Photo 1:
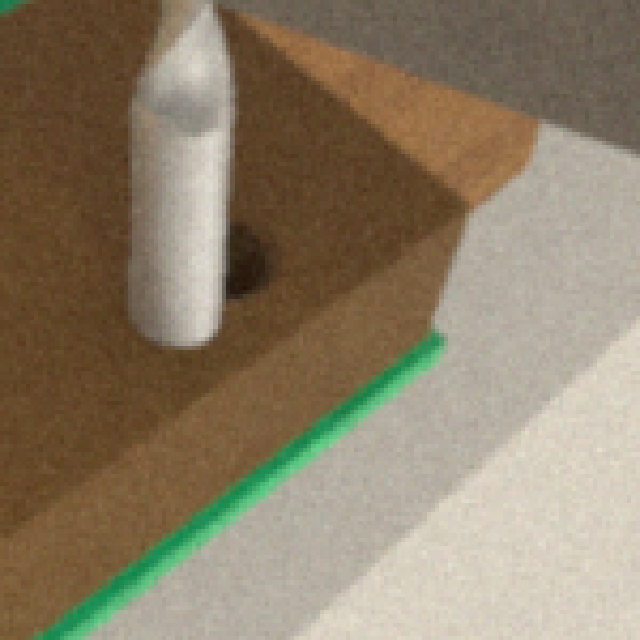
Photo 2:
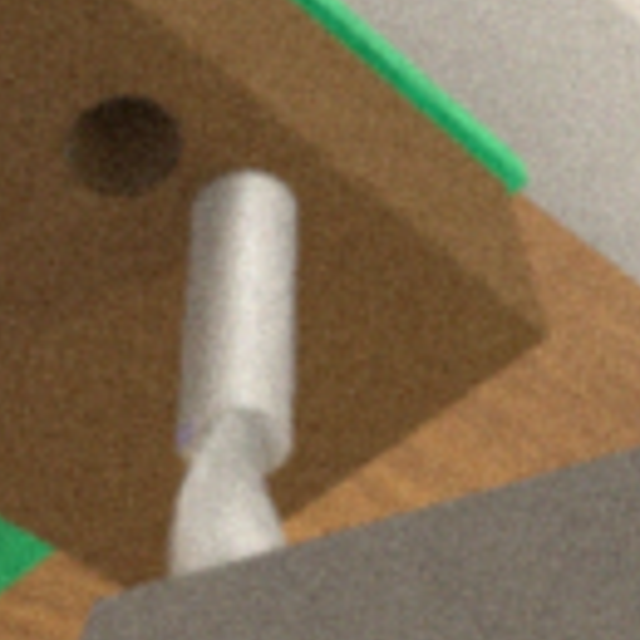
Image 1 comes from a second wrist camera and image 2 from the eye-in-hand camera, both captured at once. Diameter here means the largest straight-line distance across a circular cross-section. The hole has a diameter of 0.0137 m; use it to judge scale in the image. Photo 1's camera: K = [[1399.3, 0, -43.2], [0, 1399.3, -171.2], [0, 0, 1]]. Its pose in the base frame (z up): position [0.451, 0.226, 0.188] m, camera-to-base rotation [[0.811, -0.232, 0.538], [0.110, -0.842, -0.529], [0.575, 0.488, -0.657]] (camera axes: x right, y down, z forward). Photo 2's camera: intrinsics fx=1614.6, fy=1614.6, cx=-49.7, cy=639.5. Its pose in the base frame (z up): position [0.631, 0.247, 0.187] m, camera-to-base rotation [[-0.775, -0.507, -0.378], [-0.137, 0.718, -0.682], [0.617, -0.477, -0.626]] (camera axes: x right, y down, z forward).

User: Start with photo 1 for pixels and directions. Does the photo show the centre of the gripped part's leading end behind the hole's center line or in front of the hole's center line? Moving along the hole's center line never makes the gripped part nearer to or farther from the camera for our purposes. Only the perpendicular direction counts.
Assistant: in front
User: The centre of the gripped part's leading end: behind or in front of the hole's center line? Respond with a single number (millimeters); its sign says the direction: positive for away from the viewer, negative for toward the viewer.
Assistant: -14.4
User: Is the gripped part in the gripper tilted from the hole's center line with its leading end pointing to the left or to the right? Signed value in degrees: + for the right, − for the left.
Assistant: 5
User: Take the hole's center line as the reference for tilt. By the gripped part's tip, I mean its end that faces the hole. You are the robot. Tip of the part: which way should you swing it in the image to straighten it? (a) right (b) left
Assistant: b
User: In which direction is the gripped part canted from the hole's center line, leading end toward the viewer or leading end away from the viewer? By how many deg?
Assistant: toward, 6°
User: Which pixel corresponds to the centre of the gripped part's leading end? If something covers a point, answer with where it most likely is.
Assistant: [175, 316]
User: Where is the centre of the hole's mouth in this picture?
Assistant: [223, 251]
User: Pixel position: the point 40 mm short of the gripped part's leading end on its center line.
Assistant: [183, 81]
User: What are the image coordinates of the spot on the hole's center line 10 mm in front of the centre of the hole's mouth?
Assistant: [231, 206]
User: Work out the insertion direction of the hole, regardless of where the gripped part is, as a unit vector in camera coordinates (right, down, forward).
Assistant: [0.00, 0.80, 0.59]
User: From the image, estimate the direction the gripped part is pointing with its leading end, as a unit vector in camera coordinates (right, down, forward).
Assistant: [0.05, 0.87, 0.49]
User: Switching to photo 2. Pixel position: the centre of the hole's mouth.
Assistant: [123, 155]
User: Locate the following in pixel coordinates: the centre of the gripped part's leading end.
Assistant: [244, 206]
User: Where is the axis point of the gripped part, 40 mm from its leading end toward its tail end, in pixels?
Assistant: [232, 467]
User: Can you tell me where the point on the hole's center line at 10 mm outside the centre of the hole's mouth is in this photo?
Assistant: [126, 207]
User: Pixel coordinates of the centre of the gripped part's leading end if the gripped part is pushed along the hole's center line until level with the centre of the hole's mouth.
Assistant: [242, 191]
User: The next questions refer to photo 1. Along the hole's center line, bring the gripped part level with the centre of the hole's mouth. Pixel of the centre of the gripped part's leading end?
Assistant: [173, 329]
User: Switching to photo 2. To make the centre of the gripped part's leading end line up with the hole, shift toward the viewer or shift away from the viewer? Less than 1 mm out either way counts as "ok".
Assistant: toward
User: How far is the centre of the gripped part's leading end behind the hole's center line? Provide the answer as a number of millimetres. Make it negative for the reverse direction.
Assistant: 7.3
